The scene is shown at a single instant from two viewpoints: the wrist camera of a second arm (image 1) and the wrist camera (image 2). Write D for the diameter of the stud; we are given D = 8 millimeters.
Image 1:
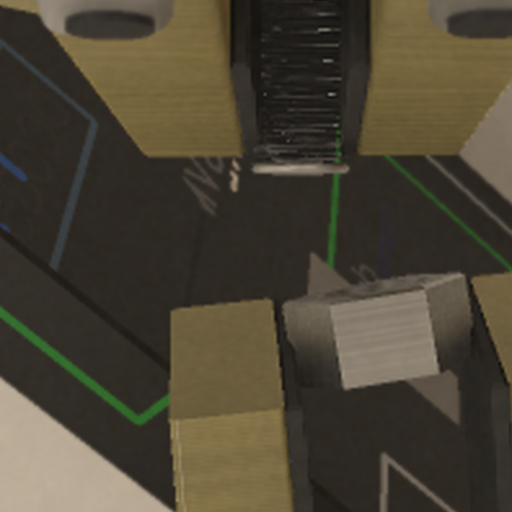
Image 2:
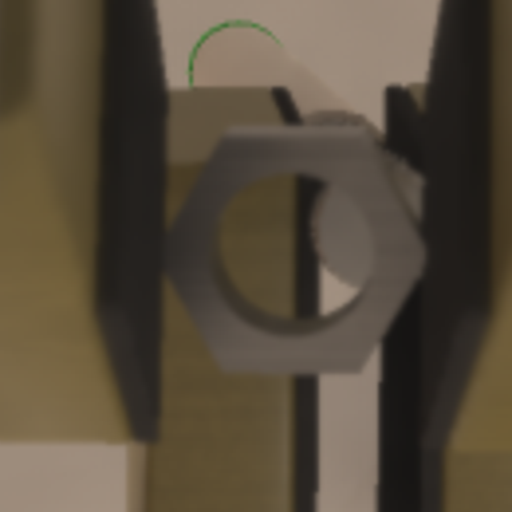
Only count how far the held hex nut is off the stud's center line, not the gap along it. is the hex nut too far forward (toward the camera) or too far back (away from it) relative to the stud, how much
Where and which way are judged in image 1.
too far back, 0.9 mm
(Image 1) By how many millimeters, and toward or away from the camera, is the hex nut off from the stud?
0.9 mm away from the camera.
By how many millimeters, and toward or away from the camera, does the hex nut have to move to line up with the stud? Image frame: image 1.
0.9 mm toward the camera.
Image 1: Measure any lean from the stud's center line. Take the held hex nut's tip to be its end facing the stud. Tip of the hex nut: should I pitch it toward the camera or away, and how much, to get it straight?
Away, 2°
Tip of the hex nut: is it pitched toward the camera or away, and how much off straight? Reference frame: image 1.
Toward, 2°
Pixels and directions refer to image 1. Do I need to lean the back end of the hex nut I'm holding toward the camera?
Yes.
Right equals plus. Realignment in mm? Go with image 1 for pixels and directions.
-5.7 mm
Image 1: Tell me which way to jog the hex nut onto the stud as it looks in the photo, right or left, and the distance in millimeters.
Left, 5.7 millimeters
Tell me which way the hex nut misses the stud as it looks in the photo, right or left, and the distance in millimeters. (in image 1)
Right, 5.7 millimeters
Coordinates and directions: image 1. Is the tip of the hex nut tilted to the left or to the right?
The tip is tilted to the left.
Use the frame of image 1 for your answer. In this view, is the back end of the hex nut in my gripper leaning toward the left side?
No
